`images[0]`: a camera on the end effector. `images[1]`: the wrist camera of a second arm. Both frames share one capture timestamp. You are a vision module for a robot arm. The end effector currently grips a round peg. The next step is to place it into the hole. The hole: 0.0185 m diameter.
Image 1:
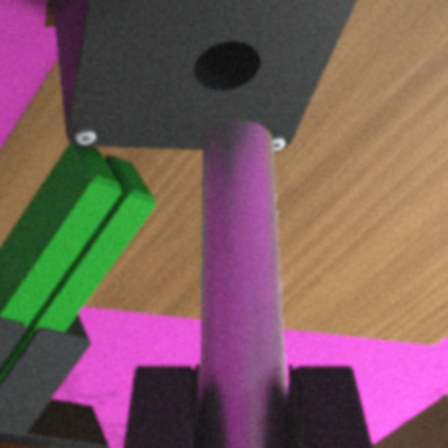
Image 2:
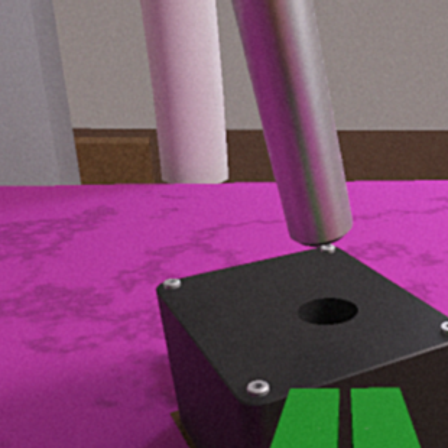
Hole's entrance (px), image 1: (227, 66)
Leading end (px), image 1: (237, 138)
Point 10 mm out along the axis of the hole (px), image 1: (234, 93)
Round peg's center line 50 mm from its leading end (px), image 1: (241, 305)
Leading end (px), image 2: (322, 235)
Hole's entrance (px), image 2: (327, 310)
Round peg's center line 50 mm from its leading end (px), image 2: (281, 42)
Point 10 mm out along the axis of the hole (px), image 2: (326, 280)
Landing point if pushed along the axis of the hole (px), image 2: (326, 314)
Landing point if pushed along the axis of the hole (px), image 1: (221, 70)
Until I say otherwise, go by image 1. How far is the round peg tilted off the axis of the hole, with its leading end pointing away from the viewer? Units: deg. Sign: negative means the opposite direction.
4
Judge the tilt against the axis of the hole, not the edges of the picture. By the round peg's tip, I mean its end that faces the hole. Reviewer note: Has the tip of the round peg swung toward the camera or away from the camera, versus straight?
The tip has swung 4° away from the camera.
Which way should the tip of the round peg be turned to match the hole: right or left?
Left
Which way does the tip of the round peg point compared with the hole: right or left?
Right
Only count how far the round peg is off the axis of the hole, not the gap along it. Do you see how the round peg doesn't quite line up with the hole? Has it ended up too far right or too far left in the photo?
It's ended up too far left.
